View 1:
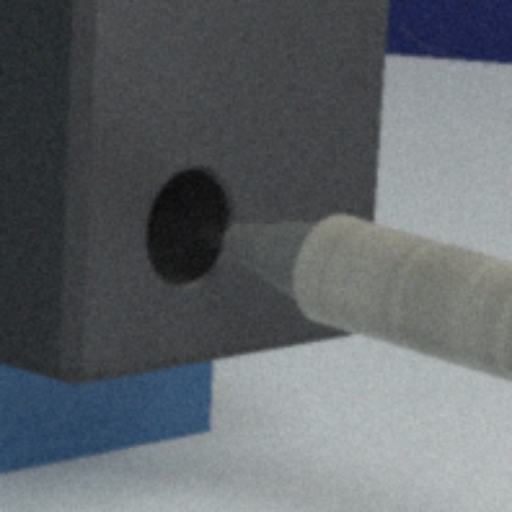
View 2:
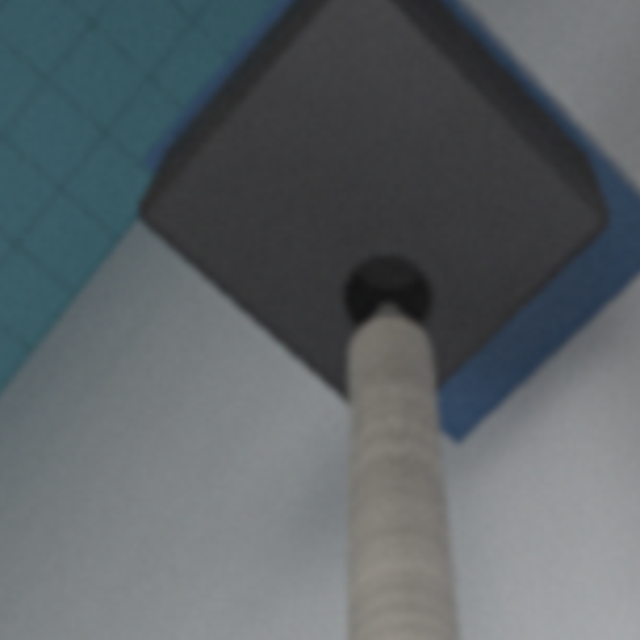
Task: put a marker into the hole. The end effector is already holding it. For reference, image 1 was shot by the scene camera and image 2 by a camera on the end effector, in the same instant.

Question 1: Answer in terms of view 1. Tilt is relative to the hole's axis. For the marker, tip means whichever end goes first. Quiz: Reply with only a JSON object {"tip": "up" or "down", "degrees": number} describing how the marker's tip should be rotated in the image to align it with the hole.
{"tip": "down", "degrees": 2}
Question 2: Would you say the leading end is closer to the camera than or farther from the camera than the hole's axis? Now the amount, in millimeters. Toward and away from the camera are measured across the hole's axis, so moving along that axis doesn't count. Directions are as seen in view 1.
0 mm
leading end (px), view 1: [202, 230]
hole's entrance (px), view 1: [191, 228]
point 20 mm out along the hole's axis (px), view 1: [325, 259]
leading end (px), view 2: [388, 303]
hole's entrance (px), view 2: [387, 299]
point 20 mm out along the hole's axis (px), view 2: [385, 350]
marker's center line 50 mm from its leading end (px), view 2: [395, 461]
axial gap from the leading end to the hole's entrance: 2 mm
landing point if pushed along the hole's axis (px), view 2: [388, 299]
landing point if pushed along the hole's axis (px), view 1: [191, 227]
